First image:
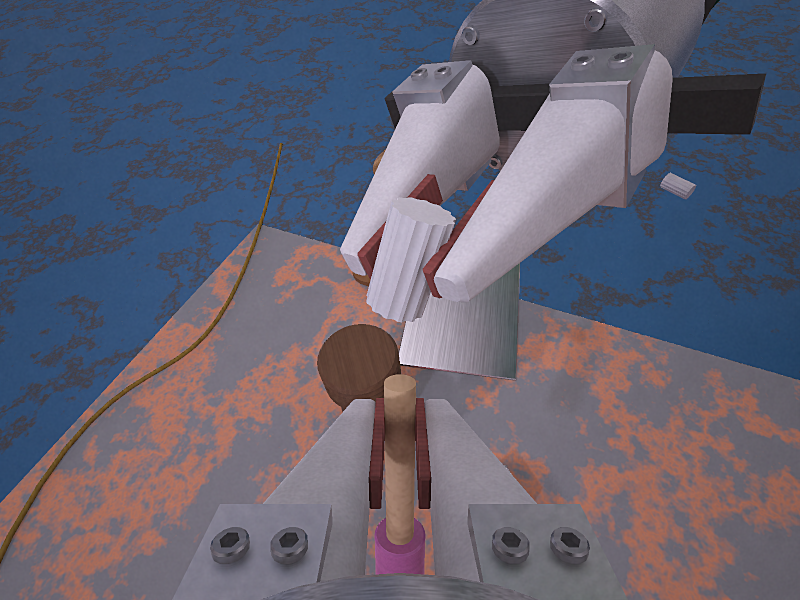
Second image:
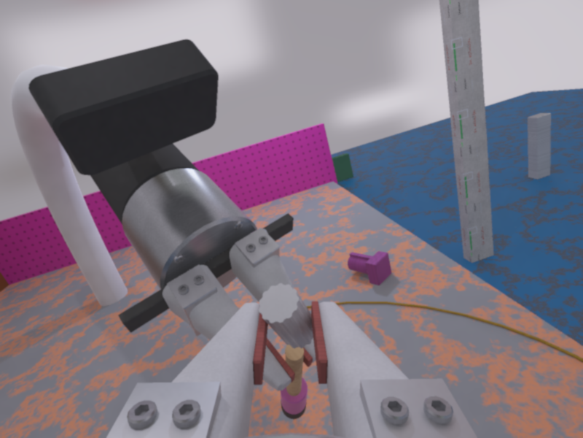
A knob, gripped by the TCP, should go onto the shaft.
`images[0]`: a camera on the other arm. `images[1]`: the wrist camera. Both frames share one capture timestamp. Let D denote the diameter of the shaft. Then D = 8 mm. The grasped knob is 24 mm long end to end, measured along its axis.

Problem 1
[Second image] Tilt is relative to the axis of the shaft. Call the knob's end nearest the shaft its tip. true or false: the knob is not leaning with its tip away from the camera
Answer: false
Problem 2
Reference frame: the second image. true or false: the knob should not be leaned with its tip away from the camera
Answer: true
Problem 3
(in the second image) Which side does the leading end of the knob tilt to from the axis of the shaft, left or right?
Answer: Right
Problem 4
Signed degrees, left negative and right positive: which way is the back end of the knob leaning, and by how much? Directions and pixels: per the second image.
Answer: -17°
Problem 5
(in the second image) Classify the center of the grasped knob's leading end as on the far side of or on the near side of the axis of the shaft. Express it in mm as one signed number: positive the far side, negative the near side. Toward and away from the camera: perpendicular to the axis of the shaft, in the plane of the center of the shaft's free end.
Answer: -0.1
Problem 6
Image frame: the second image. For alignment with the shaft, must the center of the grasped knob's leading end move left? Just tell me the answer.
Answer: Yes
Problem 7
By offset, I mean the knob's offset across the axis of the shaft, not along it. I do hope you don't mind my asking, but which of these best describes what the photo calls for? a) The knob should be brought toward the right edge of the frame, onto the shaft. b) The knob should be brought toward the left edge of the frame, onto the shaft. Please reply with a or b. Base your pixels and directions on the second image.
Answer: b
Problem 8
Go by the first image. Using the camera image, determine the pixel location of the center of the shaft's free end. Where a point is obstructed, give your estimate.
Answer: [400, 382]
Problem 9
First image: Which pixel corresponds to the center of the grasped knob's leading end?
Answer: [395, 304]
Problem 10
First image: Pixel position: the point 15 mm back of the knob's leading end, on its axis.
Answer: [412, 248]
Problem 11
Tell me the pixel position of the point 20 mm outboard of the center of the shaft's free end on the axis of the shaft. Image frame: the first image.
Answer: [400, 309]
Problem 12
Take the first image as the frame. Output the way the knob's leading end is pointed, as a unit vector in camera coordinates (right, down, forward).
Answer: [-0.26, 0.82, 0.51]
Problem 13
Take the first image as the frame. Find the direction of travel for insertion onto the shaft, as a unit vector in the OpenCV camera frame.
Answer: [0.00, 0.93, 0.37]
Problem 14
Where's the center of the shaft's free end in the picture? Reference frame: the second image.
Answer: [294, 350]
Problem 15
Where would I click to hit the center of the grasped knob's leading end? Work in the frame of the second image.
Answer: [299, 330]
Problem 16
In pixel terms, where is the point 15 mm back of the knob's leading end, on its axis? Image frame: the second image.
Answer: [286, 313]
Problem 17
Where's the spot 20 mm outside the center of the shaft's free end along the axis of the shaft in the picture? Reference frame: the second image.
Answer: [294, 330]
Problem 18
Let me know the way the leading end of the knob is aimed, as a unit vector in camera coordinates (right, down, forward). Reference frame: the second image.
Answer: [0.30, 0.62, 0.72]
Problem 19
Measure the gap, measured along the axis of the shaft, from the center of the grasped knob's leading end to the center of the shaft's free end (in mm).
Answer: 20.7
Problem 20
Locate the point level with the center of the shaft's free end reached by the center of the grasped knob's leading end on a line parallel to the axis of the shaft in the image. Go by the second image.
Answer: [298, 351]
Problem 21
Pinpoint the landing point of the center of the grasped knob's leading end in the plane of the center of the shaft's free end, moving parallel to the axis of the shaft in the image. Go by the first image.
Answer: [395, 380]
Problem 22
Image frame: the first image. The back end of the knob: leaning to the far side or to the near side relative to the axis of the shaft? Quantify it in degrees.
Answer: 10° to the near side
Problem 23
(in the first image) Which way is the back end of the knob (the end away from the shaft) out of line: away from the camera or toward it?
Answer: Toward it
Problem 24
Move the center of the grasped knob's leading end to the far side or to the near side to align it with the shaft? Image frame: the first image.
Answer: Near side
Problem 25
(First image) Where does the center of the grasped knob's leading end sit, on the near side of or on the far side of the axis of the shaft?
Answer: Far side
